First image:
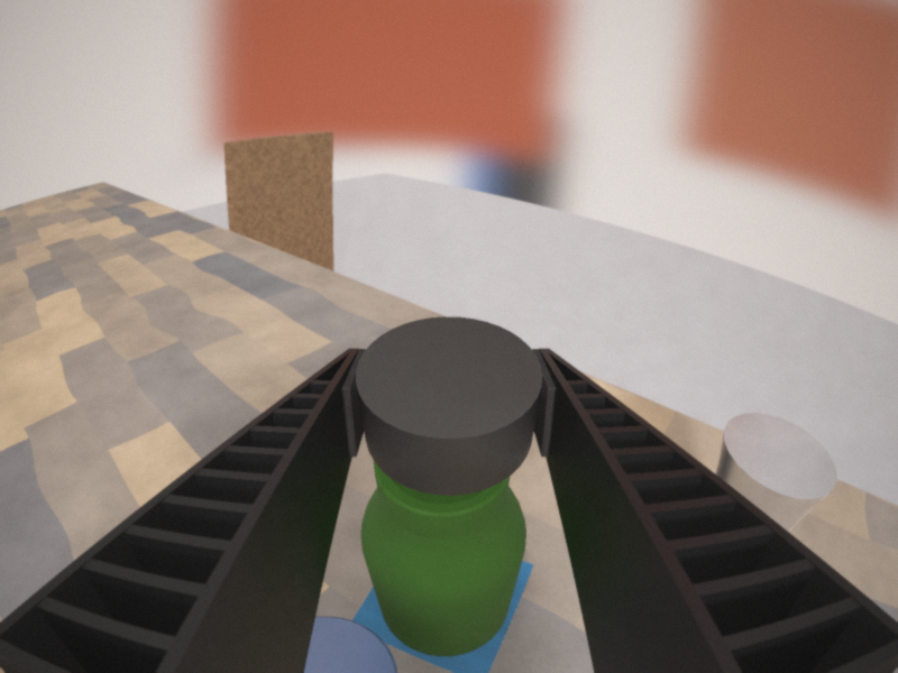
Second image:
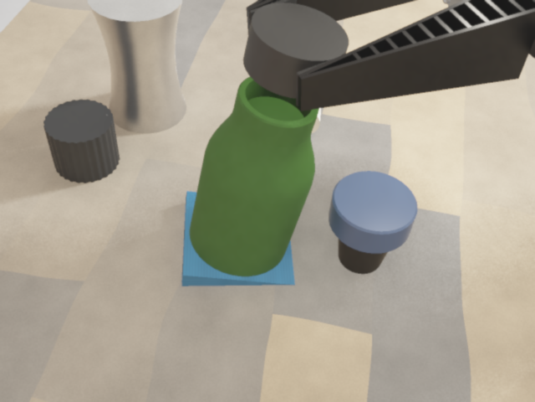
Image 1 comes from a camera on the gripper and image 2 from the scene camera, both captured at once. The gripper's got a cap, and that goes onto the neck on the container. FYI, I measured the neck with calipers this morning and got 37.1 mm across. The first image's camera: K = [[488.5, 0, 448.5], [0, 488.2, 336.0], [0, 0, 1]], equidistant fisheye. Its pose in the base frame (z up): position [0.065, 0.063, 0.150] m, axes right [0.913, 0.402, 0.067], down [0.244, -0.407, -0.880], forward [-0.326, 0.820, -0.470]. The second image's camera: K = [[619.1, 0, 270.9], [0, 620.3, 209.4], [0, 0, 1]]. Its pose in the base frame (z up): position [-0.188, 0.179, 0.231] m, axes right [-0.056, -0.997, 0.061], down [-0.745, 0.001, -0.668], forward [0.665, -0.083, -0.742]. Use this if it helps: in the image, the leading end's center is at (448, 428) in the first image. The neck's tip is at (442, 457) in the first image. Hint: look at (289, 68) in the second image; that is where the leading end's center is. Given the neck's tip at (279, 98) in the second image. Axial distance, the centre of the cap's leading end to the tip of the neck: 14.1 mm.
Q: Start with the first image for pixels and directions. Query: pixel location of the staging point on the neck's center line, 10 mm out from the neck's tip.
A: (442, 432)
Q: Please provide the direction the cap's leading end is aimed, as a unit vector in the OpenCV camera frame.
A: [0.00, 0.81, 0.59]
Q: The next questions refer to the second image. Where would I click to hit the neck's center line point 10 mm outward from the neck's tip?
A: (284, 79)
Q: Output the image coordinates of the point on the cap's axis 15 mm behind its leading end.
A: (298, 38)
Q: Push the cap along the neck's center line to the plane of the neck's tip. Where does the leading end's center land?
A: (282, 95)
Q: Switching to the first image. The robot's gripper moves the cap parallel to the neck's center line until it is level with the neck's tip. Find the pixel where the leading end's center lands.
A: (448, 463)
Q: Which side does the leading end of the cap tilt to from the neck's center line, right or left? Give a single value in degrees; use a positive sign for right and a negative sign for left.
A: 0
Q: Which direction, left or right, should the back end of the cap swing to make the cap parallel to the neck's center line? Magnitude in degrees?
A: 0 degrees
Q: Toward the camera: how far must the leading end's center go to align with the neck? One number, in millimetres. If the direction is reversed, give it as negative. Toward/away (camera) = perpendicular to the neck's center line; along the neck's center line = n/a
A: -2.4
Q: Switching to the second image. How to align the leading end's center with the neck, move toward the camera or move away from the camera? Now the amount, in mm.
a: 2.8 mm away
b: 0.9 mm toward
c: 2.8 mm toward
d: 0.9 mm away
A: c
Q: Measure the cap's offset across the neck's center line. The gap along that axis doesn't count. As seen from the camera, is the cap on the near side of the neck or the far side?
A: far
